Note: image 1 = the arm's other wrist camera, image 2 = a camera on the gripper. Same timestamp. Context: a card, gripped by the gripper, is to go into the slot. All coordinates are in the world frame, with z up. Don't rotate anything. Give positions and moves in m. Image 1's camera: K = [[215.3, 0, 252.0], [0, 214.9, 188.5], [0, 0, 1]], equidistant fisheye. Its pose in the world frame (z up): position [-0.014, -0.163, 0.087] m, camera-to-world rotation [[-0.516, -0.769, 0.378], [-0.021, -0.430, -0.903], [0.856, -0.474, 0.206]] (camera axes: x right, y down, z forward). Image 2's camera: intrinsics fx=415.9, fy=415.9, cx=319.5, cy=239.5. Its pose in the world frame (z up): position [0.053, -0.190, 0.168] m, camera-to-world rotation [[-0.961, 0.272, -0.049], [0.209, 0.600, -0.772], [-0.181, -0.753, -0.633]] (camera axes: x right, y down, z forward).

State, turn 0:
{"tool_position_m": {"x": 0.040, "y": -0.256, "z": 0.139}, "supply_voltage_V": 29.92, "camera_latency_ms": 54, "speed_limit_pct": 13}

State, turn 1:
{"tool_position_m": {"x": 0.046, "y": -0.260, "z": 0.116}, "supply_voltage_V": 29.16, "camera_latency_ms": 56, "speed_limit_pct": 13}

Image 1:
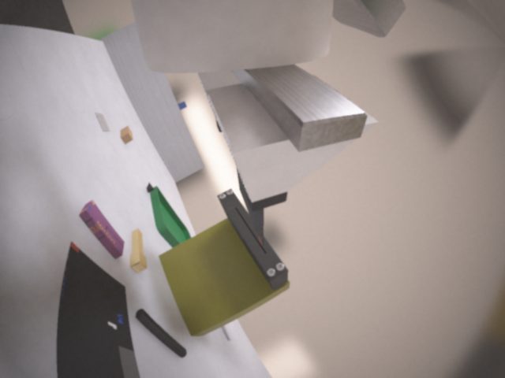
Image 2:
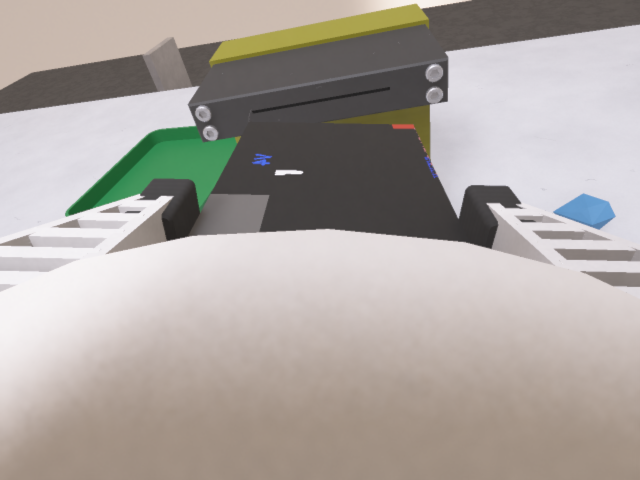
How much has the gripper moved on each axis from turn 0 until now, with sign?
{"x": 0.006, "y": -0.004, "z": -0.023}
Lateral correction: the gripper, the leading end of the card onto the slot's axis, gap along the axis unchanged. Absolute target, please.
{"x": 0.051, "y": -0.261, "z": 0.113}
